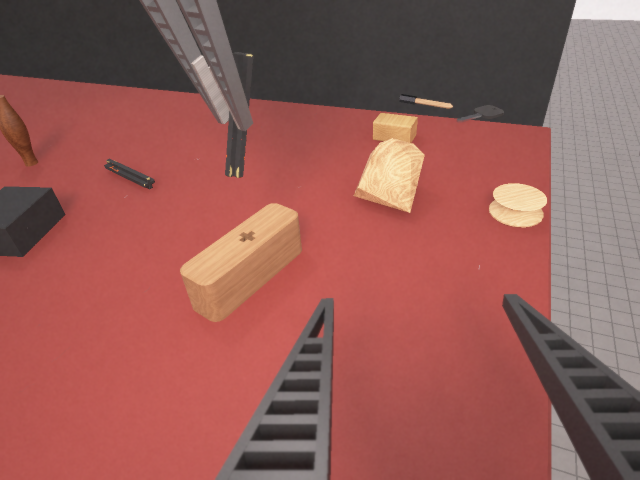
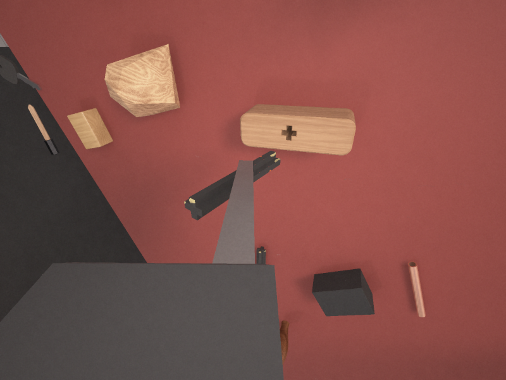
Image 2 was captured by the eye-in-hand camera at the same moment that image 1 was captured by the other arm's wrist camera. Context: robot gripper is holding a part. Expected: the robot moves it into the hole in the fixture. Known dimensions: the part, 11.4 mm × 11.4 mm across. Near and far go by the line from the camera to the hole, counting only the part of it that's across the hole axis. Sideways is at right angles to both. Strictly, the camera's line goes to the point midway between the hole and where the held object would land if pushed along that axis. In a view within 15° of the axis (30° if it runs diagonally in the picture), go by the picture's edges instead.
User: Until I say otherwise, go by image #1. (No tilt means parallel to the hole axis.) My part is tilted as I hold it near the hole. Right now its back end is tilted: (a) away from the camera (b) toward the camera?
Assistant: a
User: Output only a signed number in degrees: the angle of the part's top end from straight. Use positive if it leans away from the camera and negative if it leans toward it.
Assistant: 11.4
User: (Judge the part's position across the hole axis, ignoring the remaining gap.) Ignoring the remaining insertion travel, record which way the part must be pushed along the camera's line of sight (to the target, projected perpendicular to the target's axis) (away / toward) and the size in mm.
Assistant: Toward, 3.4 mm
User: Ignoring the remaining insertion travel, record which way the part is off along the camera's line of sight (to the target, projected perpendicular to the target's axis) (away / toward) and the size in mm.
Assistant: Away, 3.4 mm
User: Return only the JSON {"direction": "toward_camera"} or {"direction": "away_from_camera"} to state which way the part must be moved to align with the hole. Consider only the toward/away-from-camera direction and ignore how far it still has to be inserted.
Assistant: {"direction": "toward_camera"}
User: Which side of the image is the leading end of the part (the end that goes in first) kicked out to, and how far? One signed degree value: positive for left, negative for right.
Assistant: 15.2°
